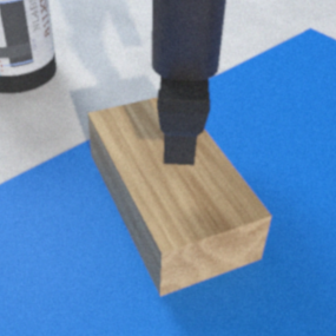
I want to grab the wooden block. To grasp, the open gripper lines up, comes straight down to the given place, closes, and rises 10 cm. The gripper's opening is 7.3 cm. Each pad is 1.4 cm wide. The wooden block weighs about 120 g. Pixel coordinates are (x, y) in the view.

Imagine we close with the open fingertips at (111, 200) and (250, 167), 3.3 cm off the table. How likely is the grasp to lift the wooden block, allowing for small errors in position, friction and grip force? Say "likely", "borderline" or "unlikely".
borderline
